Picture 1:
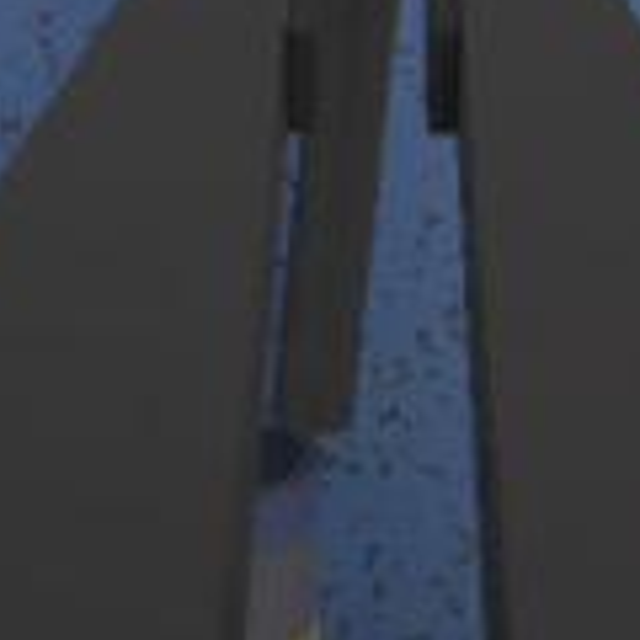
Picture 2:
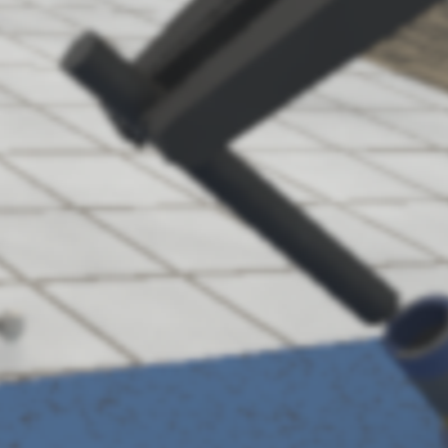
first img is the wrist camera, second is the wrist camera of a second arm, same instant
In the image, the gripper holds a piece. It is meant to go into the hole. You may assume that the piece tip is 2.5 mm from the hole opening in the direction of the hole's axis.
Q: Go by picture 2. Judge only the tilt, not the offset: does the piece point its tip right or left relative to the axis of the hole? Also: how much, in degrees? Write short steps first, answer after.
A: Tip at [381, 308]
50 mm back along its center line: [99, 69]
If it were straight, that would be at [160, 31]
The difference has a component of 71.7 px left
At about 9.26 px/mm, that's 71.7 / 9.26 = 7.7 mm
Its back end leans asin(7.7 / 50) = 9° that way, so its tip points right
Answer: 9° right
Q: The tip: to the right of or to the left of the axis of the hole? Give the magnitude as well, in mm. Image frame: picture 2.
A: 2.3 mm left
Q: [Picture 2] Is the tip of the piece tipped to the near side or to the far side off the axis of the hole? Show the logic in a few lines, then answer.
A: If it were straight, the piece would be seen about 51° from end-on
It's seen about 55° from end-on
Its back end leans 55 - 51 = 4° to the far side, so its tip points to the near side
Answer: near side
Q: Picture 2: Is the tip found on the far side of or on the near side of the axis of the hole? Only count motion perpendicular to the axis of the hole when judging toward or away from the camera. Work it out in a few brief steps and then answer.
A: Picture 2: tip at [381, 308], hole at [420, 325]
Picture 1: tip at [311, 414], hole at [247, 456]
Let g be the gap along the axis, d the offset away from picture 2's camera, and s the offset to the right in picture 2
s ≈ -2.3 mm
In picture 2 it looks 4.4 mm out along the axis: 0.76 g + 0.64 d = 4.4
In picture 1 it looks 4.5 mm across the axis (right is positive): 0.94 d - 0.33 s = 4.5
Solving: g = 2.4 mm, d = 4.0 mm
Answer: far side
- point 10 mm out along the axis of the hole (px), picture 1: [246, 326]
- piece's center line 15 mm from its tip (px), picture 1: [334, 206]
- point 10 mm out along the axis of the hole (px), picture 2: [380, 274]
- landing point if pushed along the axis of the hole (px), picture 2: [391, 320]
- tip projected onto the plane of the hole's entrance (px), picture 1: [311, 446]
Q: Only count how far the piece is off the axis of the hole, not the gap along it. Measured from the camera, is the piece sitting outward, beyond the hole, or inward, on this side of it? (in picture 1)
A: Outward
